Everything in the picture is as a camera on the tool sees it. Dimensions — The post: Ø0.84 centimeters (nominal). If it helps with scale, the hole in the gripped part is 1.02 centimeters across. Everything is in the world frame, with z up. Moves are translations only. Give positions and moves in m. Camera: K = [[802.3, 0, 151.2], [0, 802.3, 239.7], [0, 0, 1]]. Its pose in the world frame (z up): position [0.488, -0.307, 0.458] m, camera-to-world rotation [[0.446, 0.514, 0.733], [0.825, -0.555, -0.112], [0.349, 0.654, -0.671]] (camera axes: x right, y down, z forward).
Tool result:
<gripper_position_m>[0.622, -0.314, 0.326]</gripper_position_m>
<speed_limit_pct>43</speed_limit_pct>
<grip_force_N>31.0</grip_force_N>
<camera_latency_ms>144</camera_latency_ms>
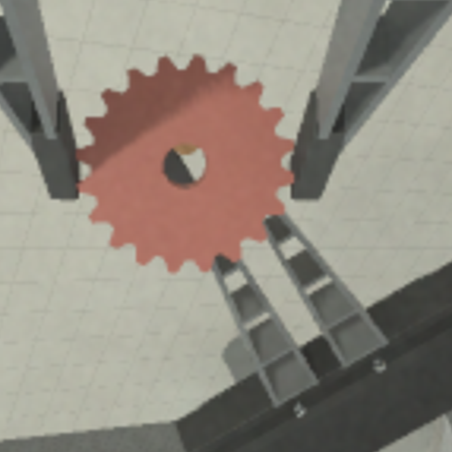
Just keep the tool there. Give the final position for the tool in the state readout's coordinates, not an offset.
[0.622, -0.314, 0.326]
